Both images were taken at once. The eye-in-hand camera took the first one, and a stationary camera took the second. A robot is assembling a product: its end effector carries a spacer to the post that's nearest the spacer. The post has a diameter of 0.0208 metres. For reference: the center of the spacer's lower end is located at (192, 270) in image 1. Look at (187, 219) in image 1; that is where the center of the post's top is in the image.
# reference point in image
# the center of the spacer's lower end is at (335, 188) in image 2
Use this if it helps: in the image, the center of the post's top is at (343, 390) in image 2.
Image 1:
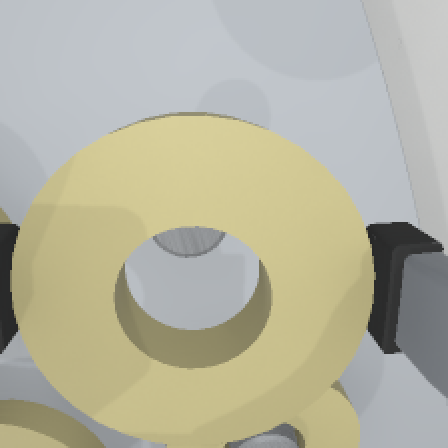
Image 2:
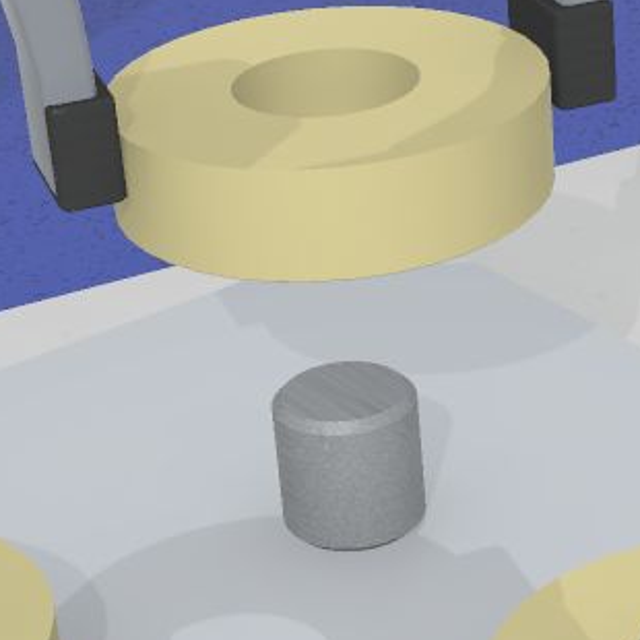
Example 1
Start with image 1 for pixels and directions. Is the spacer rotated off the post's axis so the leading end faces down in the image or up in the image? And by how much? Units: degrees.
0 deg
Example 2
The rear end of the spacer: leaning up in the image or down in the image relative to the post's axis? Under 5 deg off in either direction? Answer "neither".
neither
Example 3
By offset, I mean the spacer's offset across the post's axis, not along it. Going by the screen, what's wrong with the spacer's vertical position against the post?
It's low
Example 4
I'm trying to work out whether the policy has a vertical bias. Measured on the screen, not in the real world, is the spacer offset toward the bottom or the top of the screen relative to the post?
Bottom
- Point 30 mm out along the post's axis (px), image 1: (186, 257)
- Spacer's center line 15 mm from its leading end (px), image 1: (193, 300)
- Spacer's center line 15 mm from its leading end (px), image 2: (326, 85)
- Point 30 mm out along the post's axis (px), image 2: (325, 198)
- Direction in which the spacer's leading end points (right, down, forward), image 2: [0.06, 0.90, 0.43]
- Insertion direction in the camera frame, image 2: [0.06, 0.90, 0.43]
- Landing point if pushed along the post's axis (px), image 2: (354, 394)
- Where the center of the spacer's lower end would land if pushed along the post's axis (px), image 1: (191, 227)
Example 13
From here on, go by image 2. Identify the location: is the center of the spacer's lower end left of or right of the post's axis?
Right
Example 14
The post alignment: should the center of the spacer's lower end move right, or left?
Left
